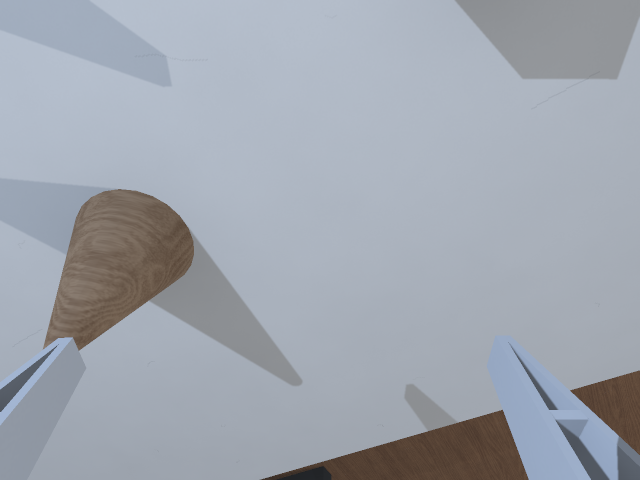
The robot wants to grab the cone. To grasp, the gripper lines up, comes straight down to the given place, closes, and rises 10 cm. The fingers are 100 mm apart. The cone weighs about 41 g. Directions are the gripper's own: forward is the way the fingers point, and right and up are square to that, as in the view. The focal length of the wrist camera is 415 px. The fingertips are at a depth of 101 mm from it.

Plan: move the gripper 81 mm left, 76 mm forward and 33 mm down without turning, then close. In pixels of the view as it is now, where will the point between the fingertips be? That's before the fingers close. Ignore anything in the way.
[117, 276]

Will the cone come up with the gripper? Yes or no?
Yes
